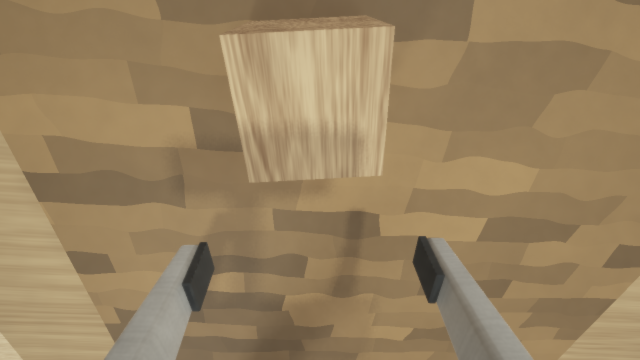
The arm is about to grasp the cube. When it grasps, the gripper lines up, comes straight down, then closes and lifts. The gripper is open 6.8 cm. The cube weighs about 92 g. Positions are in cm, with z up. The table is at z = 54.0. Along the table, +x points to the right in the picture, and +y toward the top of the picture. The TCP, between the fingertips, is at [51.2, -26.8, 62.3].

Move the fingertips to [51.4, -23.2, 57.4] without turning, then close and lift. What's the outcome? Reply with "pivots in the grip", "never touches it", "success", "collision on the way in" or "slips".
success

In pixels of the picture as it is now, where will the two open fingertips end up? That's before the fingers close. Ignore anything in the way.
[233, 101] and [399, 98]

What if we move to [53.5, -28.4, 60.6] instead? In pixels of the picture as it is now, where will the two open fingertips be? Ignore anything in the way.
[286, 248] and [450, 243]

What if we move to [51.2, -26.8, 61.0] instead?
[221, 228] and [404, 223]

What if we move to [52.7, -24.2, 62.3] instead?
[246, 187] and [482, 181]

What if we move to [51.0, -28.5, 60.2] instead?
[227, 245] and [388, 240]
